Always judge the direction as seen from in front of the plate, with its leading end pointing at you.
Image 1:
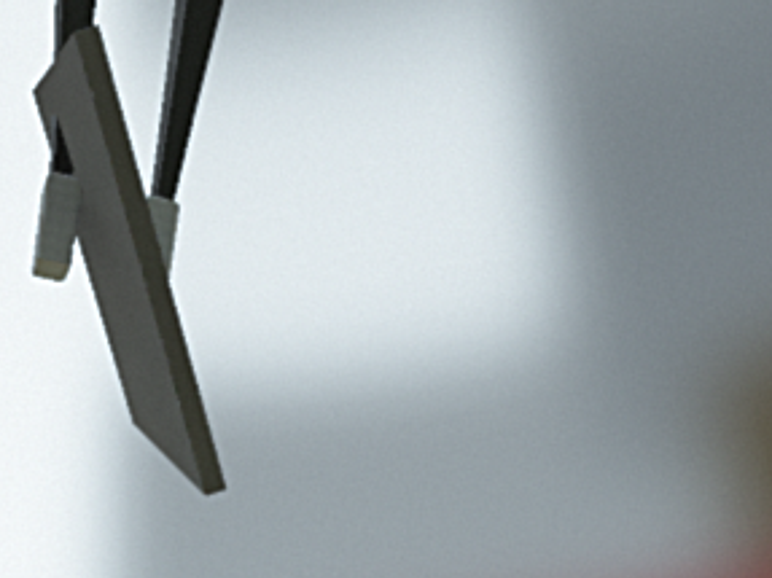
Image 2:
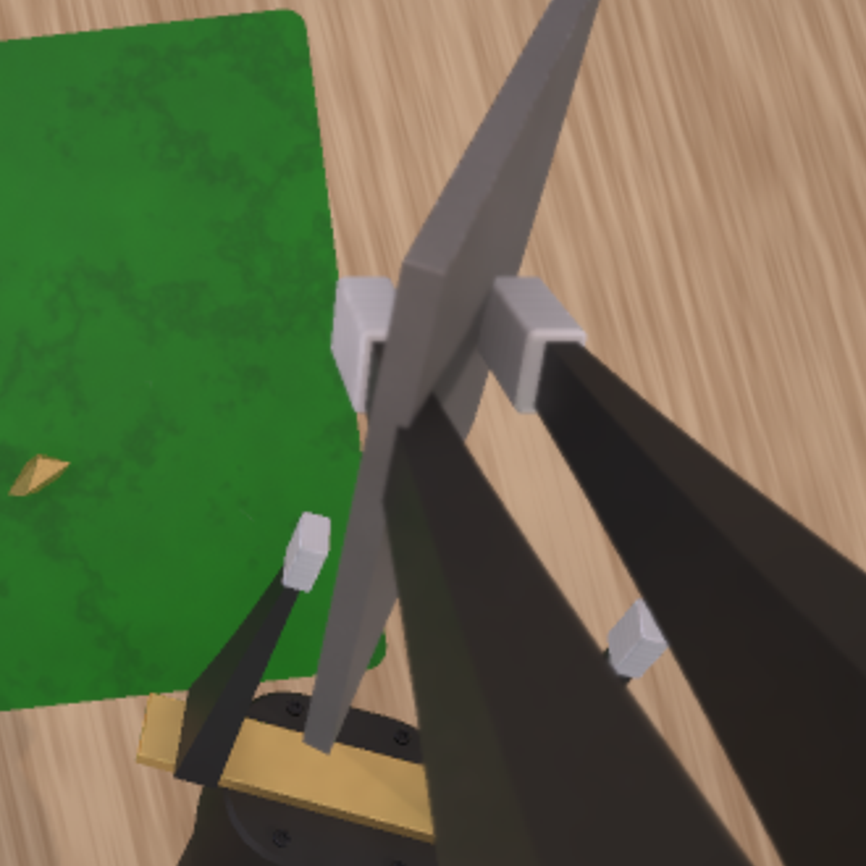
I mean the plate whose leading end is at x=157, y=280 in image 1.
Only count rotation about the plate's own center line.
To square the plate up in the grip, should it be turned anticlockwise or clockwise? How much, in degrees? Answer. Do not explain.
29 degrees clockwise
